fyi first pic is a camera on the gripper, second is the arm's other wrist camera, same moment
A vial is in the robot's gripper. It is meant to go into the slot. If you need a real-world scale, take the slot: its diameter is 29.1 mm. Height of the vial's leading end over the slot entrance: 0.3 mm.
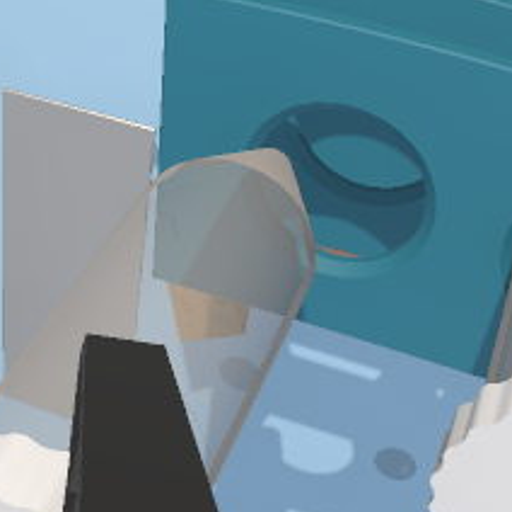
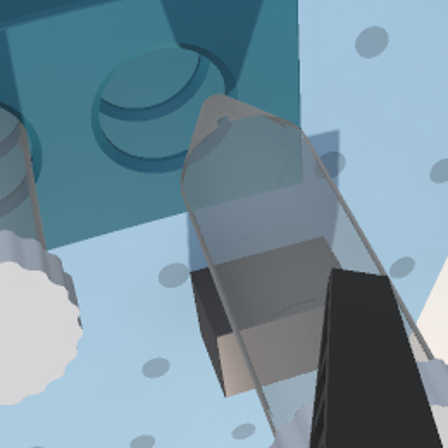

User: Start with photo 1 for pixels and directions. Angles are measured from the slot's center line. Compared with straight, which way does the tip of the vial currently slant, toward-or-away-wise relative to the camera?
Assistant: Away from the camera
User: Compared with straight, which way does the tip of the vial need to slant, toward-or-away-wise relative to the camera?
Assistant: Toward the camera
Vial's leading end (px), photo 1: [271, 166]
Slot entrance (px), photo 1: [336, 193]
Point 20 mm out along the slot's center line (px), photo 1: [303, 261]
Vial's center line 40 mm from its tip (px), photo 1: [190, 299]
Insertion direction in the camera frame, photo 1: [0.41, -0.67, 0.61]
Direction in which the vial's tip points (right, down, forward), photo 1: [0.40, -0.64, 0.65]
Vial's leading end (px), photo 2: [216, 107]
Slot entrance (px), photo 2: [165, 110]
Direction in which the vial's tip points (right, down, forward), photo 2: [-0.35, -0.75, 0.56]
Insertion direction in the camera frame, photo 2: [-0.37, -0.71, 0.60]
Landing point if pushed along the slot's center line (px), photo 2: [216, 106]
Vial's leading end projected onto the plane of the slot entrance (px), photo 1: [271, 166]
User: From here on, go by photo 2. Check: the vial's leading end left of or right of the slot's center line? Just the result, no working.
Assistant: Right
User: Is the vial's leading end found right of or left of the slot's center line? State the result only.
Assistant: Right
